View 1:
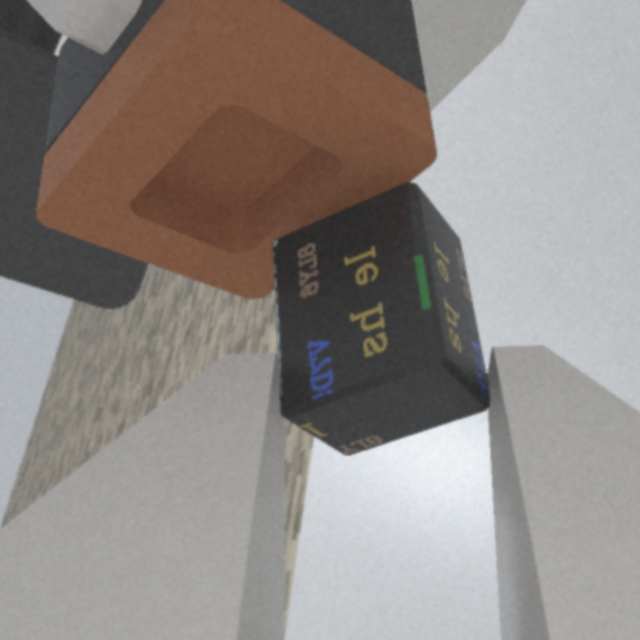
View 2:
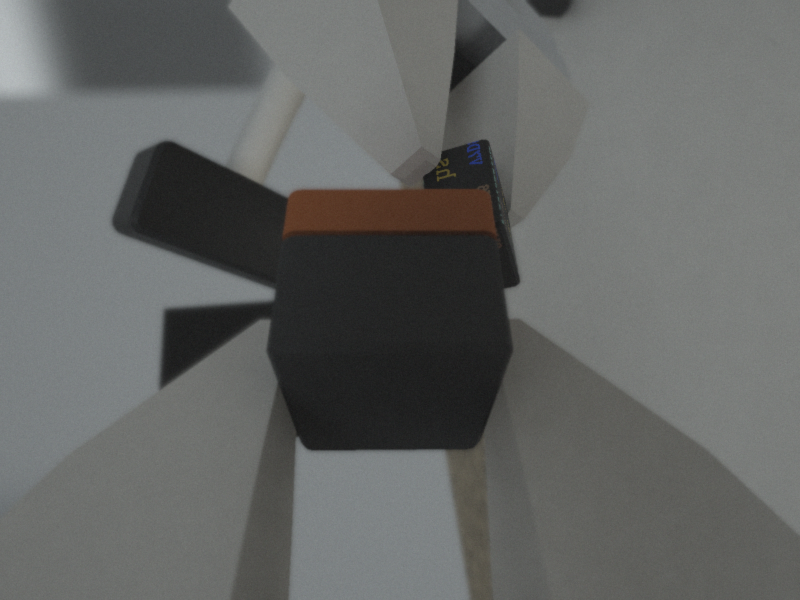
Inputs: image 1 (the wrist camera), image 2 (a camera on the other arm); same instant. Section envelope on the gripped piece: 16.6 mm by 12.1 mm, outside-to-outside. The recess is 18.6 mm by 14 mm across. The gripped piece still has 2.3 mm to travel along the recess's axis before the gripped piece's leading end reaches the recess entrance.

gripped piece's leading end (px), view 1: (367, 238)
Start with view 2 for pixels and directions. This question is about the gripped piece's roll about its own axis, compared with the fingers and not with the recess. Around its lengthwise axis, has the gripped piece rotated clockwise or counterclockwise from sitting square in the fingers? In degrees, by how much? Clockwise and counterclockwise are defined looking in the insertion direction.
counterclockwise, 27°
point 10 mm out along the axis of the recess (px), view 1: (236, 270)
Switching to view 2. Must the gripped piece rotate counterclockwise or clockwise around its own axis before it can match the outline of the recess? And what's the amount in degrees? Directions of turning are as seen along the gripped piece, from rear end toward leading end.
counterclockwise, 20°
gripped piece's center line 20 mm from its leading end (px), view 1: (388, 409)
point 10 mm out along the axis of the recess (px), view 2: (389, 216)
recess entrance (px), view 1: (235, 187)
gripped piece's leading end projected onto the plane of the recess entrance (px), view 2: (477, 277)
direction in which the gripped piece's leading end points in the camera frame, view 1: [-0.12, -0.84, 0.53]
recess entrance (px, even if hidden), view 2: (390, 264)
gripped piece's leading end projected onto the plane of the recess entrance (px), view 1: (365, 221)
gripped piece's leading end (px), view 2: (476, 266)
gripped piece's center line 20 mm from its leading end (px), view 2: (465, 182)
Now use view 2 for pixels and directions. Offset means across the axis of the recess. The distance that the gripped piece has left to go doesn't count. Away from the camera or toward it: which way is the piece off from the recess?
away
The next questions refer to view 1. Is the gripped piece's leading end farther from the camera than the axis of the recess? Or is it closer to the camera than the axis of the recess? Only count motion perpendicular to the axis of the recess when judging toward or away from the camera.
farther
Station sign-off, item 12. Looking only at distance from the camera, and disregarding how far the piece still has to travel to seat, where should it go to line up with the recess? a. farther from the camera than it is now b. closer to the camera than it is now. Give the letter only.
b
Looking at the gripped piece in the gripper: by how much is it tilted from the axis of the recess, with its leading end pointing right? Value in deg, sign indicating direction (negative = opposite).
-1
